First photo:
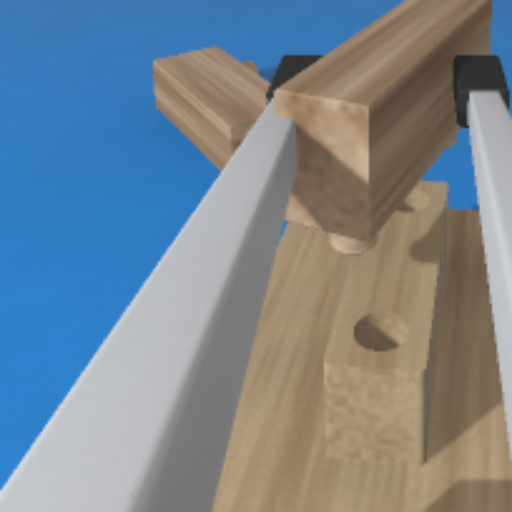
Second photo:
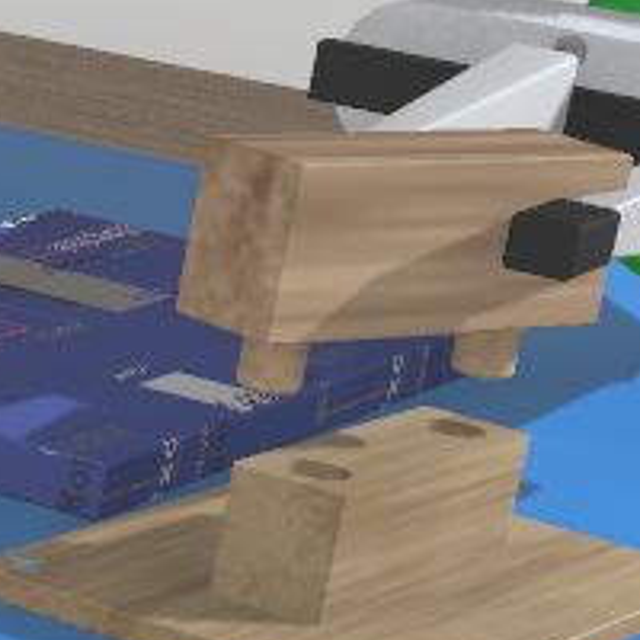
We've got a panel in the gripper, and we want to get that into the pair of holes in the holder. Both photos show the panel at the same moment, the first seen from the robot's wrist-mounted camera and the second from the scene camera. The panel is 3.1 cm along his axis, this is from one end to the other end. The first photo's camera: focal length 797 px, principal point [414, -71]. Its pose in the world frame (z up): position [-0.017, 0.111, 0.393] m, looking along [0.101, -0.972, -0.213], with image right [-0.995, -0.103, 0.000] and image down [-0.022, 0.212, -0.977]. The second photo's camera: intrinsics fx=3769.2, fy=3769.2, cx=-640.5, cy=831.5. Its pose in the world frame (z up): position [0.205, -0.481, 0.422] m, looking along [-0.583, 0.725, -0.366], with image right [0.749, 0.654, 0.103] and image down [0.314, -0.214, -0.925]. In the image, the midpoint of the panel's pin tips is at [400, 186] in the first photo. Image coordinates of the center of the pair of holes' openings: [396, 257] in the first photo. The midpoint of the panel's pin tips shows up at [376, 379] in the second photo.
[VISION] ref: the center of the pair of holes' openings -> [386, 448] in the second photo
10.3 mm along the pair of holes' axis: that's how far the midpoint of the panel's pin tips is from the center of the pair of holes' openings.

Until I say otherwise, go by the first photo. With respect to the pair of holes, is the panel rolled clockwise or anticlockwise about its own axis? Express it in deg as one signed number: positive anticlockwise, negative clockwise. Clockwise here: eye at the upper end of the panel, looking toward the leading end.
-17
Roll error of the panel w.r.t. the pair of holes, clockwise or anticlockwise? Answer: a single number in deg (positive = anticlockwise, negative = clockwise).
-17
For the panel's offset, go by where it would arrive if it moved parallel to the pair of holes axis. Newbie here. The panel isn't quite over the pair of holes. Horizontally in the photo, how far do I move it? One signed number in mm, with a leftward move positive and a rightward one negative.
+0.9 mm
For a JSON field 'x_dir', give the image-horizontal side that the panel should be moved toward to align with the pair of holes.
left
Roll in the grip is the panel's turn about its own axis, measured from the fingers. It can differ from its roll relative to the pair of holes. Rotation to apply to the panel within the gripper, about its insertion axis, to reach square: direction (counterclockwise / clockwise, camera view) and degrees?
counterclockwise, 23°
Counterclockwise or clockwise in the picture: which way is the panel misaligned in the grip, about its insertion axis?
clockwise
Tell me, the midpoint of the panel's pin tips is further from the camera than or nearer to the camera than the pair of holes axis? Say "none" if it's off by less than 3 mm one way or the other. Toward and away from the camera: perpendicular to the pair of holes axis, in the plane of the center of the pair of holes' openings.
Further
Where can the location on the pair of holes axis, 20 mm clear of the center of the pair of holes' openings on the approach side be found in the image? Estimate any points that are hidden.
[395, 158]
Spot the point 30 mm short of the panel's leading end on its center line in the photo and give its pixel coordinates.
[400, 39]
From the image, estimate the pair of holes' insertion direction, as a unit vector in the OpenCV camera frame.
[0.00, 0.98, 0.21]
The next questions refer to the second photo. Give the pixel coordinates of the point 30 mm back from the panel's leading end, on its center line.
[424, 150]
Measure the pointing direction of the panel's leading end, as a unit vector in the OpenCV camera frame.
[-0.10, 0.92, 0.37]
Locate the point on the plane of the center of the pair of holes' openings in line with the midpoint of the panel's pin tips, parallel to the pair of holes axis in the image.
[360, 456]
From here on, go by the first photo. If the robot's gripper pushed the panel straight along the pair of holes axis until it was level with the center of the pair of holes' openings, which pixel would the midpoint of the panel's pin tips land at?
[400, 234]
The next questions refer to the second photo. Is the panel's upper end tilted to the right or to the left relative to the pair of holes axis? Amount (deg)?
0 degrees
